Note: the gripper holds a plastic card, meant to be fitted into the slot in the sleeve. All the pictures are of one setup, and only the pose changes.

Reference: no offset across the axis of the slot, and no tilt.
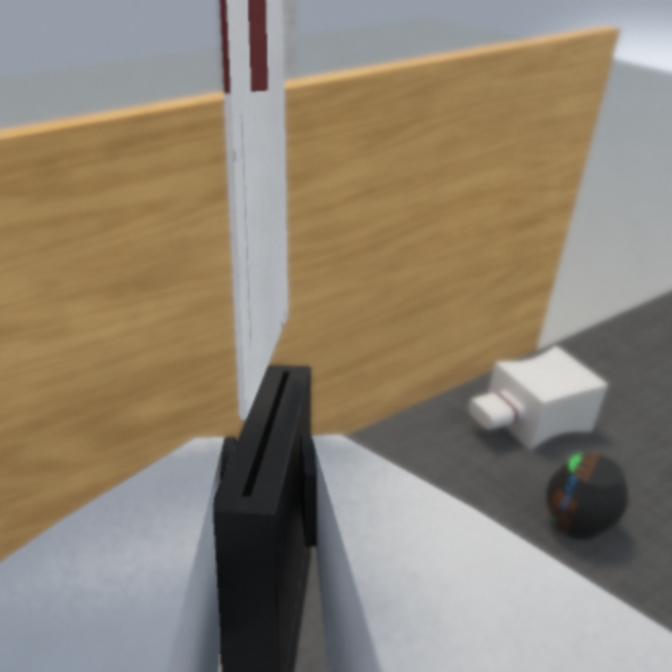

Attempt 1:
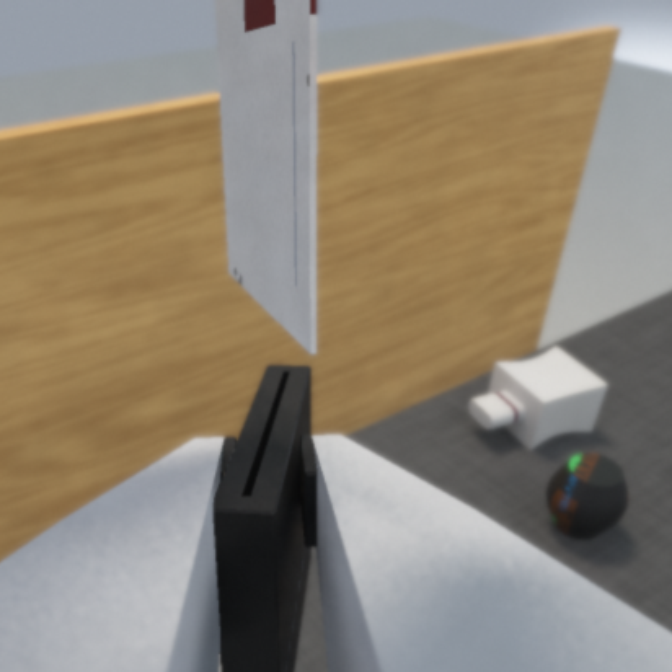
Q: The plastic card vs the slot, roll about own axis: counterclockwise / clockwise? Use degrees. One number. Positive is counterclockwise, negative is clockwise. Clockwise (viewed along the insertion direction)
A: 23

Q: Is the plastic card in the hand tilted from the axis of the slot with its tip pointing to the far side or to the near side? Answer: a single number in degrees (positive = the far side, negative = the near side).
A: 0

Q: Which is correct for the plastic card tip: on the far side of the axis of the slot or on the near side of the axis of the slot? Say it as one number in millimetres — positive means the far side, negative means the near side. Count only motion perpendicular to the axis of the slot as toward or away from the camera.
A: 3.6

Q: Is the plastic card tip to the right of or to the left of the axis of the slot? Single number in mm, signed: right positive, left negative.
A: -0.3

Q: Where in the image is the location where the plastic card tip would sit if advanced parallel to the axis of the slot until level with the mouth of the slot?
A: (268, 414)

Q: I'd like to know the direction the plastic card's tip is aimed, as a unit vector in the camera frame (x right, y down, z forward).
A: [0.02, 0.89, 0.46]

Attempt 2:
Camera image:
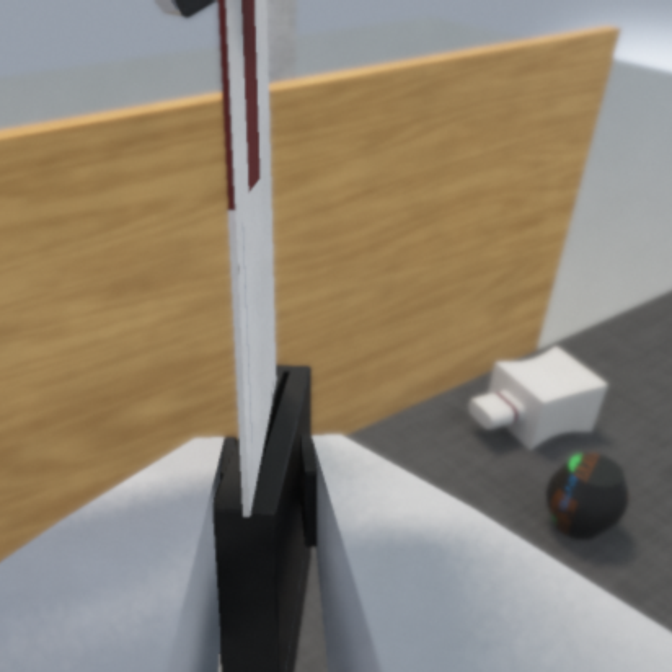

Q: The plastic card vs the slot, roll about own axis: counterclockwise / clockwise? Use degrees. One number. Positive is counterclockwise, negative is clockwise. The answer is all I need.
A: 3

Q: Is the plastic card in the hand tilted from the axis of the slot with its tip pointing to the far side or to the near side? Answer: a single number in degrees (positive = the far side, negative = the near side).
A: 0

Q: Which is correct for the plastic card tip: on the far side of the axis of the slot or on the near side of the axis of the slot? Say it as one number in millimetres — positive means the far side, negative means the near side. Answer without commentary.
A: -6.4

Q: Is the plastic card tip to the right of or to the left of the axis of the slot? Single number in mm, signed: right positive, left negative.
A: -1.4

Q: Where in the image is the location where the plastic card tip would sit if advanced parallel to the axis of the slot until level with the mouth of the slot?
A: (262, 437)

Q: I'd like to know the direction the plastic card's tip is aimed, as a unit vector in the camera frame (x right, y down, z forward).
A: [0.02, 0.89, 0.46]

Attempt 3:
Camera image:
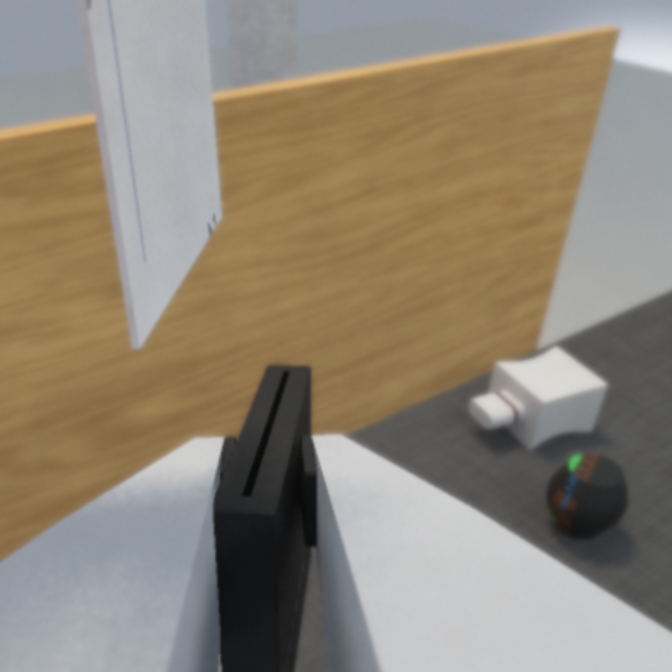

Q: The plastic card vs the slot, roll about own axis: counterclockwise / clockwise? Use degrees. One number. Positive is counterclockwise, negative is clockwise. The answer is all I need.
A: 0

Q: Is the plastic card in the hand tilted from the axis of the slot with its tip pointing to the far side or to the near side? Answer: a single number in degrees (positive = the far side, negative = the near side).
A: 7

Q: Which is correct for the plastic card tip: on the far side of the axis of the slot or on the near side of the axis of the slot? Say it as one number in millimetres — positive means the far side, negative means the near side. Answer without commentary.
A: -12.3

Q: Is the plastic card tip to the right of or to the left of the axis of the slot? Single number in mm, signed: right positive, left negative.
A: -12.2

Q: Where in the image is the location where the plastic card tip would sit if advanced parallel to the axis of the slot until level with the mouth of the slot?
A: (200, 456)

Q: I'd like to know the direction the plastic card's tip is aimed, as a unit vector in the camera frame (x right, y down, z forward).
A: [0.04, 0.83, 0.56]

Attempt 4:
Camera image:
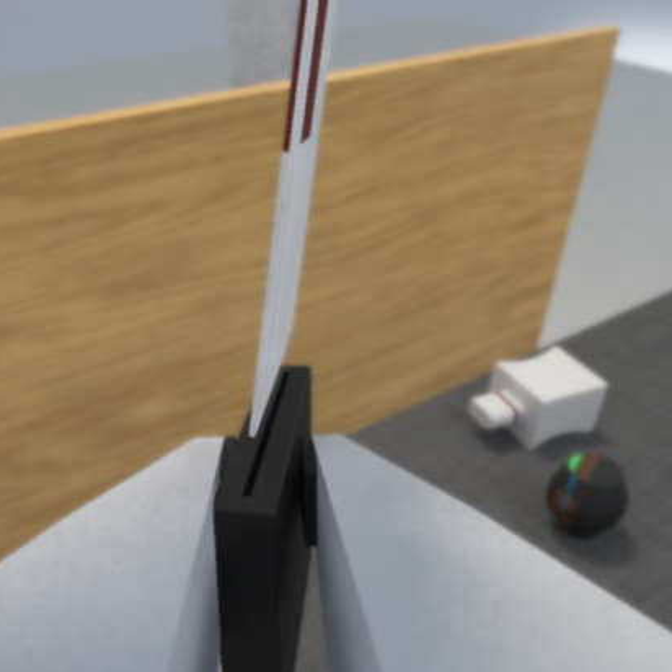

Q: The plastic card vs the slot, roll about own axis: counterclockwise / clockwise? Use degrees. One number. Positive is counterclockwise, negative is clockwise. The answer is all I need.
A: 0

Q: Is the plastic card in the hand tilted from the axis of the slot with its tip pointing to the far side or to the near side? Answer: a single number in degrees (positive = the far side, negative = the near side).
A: 1

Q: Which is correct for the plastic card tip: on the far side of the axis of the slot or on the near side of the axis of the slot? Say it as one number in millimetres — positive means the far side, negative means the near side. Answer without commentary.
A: 8.5

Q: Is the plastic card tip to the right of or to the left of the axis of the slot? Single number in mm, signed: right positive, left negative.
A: 0.9

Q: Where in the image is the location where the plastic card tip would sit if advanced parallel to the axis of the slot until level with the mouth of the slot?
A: (274, 404)

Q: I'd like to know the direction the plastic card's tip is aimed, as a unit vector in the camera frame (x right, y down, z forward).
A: [-0.12, 0.87, 0.47]

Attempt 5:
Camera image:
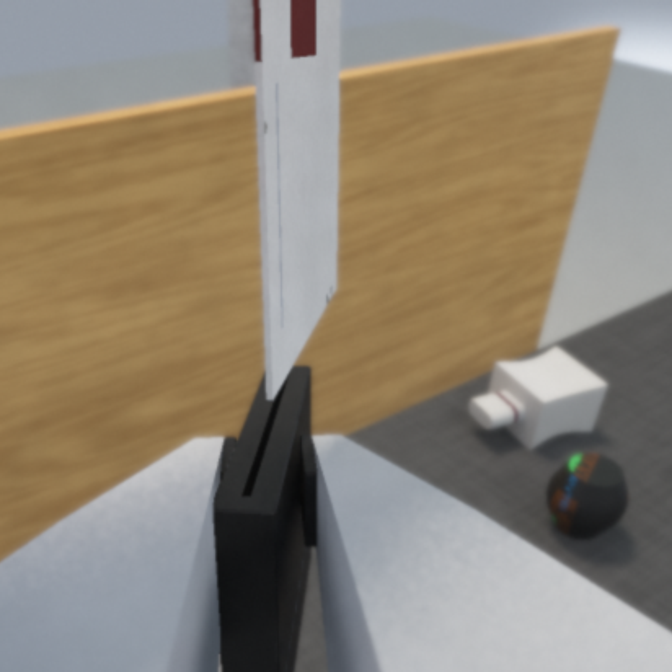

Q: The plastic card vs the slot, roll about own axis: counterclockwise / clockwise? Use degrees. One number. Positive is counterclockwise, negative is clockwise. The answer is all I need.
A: -6

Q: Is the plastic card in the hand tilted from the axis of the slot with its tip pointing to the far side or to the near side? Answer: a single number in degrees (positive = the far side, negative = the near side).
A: 2

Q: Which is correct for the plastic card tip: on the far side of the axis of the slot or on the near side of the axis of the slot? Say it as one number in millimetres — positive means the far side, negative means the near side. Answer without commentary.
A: -1.1

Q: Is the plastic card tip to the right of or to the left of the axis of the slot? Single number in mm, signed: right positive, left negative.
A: 6.8

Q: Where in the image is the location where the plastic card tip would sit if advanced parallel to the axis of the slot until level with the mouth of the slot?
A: (308, 424)

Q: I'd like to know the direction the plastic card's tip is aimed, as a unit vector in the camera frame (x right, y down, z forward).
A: [0.02, 0.87, 0.50]

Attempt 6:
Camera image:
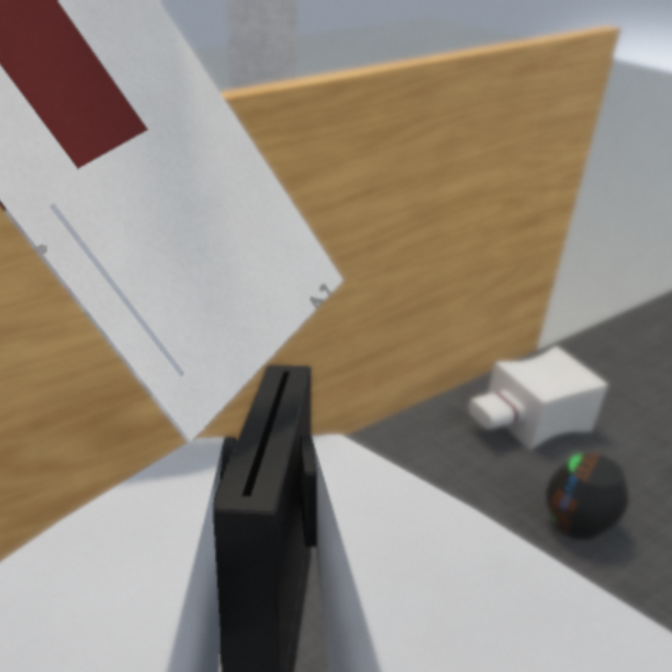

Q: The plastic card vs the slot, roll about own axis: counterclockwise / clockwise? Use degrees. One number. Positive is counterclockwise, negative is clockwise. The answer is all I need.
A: -28

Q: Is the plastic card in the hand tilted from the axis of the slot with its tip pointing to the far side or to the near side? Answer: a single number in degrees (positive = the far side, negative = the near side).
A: -6

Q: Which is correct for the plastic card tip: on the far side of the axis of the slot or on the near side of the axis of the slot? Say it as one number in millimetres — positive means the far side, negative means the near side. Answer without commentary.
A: 2.8

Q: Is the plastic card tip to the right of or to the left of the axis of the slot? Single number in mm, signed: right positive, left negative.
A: 1.3

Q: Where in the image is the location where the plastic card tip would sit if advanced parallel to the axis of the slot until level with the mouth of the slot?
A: (277, 416)

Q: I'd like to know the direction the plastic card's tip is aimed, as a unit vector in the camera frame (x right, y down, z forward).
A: [0.58, 0.76, 0.30]

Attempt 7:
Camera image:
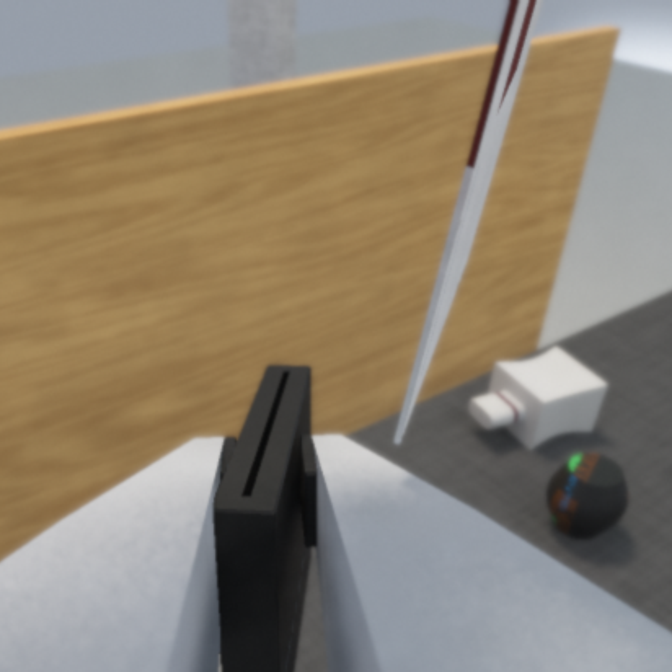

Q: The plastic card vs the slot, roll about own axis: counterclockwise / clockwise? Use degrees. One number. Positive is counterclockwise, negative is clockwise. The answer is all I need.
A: -13

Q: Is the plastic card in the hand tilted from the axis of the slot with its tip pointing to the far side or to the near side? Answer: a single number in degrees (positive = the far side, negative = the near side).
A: 19

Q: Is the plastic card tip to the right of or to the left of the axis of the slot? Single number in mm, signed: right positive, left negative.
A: 28.3

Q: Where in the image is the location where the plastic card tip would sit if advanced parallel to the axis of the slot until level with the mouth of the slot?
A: (428, 423)

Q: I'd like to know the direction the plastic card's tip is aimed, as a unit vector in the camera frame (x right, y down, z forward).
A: [-0.07, 0.68, 0.73]
